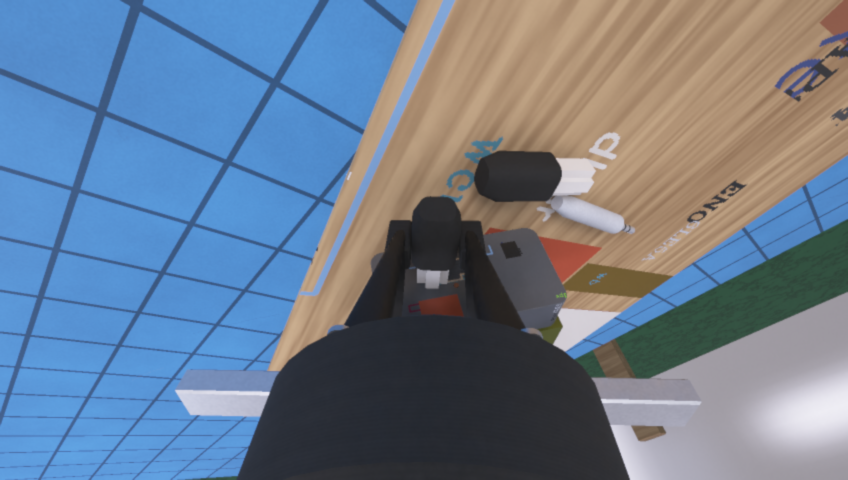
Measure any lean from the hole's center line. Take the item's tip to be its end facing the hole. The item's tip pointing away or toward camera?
away

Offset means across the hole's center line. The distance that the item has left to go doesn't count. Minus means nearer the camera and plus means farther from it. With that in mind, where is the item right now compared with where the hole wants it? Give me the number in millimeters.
-4.6 mm

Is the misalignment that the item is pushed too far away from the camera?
No

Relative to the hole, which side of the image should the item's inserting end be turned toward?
Right

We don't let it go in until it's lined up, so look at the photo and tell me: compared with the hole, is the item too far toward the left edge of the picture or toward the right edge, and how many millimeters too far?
Toward the left edge, 7.3 mm

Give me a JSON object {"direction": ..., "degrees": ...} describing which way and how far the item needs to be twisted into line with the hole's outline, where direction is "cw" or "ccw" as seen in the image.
{"direction": "ccw", "degrees": 13}

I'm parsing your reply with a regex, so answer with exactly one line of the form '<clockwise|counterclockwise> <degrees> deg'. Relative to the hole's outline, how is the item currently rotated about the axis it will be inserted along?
clockwise 13 deg

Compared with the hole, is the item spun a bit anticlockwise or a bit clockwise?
clockwise
